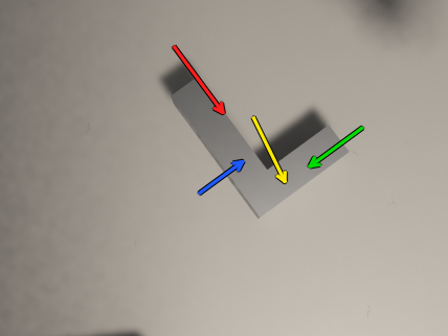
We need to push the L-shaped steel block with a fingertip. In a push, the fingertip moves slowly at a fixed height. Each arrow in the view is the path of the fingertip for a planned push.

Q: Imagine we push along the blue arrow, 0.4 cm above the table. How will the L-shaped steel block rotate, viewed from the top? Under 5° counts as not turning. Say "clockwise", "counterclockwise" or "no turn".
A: no turn
